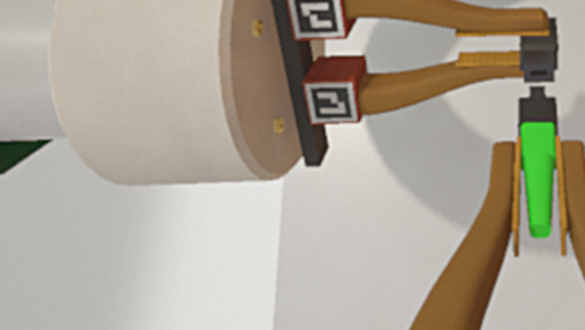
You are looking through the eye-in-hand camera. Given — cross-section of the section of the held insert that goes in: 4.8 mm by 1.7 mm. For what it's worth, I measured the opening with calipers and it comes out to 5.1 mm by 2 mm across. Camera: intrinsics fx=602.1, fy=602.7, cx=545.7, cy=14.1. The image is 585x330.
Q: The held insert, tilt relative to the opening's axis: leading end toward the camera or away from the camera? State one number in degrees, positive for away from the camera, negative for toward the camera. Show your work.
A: Leading end at [537, 88]
50 mm back along its center line: [540, 228]
If it were straight, that would be at [538, 211]
The difference has a component of 17.3 px away from the camera
At about 3.6 px/mm, that's 17.3 / 3.6 = 4.8 mm
Its tail end leans asin(4.8 / 50) = 6° that way, so its leading end points toward the camera
=> -6

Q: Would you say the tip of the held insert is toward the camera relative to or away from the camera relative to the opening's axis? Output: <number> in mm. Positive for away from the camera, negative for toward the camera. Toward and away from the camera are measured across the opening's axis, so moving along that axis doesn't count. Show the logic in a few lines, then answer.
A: Leading end at [537, 88], opening at [539, 73]
Gap along the axis ≈ 12.5 mm
Pushed straight in, it lands at [536, 66]
Its miss has a component of 6.9 px toward the camera
Scale that way ≈ 2.84 px/mm
Offset = 6.9 / 2.84 = 2.4 mm
=> -2.4
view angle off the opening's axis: 30°
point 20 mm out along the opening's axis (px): [540, 109]
